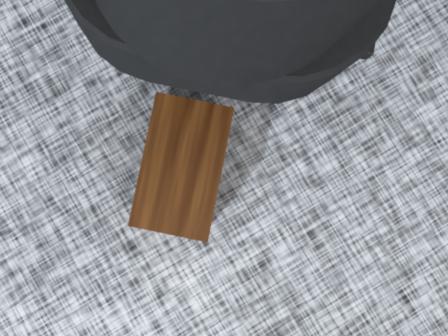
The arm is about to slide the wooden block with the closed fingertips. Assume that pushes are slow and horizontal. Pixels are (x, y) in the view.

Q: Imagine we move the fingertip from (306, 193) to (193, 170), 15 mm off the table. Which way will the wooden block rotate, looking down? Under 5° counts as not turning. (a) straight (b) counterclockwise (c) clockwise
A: a
